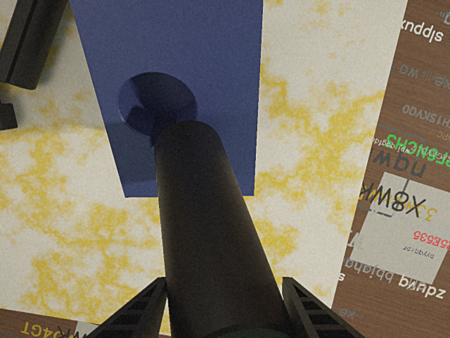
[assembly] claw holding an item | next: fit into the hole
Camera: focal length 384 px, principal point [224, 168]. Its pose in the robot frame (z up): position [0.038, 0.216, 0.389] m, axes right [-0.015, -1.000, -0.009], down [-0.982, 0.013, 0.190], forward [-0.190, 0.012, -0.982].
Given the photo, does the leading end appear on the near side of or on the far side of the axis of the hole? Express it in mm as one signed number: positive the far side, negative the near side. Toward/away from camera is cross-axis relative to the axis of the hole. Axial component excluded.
+18
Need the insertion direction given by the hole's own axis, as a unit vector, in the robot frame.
[0.52, 0.00, -0.85]
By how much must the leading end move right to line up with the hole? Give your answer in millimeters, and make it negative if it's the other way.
-20
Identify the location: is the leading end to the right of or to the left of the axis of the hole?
right
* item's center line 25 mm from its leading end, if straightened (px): [184, 181]
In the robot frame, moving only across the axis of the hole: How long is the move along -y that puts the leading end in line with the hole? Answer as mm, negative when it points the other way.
-15
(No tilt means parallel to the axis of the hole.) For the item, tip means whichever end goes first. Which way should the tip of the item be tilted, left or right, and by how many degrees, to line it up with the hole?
Right, 9 degrees
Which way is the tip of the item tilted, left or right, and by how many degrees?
Left, 9 degrees
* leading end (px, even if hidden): [188, 149]
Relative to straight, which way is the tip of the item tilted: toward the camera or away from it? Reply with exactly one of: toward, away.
away
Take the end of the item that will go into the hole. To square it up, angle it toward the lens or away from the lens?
Toward the lens
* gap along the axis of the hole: 8 mm
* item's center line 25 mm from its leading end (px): [194, 175]
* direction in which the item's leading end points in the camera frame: [-0.20, -0.55, 0.81]
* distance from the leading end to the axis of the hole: 27 mm
